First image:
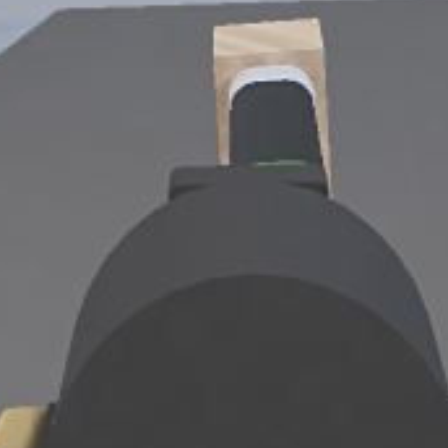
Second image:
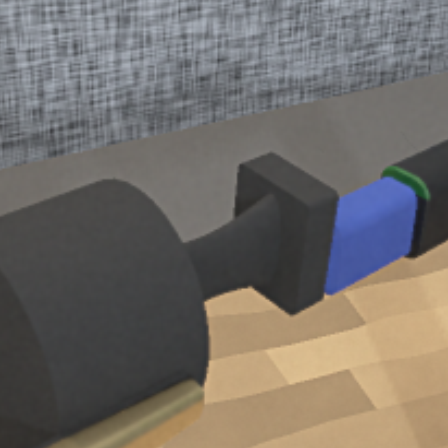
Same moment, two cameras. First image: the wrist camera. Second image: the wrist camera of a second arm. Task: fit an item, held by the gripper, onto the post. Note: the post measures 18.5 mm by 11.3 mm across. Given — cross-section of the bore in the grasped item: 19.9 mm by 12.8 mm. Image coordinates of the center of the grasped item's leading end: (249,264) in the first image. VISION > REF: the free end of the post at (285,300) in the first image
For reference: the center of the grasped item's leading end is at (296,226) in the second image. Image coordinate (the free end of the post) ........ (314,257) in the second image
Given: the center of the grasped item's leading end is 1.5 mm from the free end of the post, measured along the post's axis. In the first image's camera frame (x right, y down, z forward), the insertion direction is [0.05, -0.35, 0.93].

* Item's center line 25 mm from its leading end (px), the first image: (251,330)
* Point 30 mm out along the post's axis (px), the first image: (292,387)
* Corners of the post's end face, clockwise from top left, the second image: (304,221), (330,235), (324,292), (300,277)
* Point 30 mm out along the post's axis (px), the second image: (209,310)
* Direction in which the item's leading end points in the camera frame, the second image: [0.70, -0.31, 0.65]
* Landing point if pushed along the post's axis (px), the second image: (301,224)
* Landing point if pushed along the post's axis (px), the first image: (249,260)

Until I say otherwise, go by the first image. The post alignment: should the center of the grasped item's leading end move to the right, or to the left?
Right

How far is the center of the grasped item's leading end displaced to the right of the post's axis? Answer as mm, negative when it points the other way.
-4.7

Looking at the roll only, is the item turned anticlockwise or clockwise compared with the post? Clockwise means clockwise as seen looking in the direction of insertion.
Clockwise

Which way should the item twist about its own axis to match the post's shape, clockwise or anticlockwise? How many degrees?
3° anticlockwise

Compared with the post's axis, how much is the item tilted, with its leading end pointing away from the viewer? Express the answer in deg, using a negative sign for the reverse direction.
1

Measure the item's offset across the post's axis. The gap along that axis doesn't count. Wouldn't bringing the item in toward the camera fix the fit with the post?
No

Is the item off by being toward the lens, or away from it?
Toward the lens, 6.1 mm.

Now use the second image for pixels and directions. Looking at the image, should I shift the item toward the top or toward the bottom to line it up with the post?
Shift it toward the bottom of the image.

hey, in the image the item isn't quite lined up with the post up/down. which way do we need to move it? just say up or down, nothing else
down
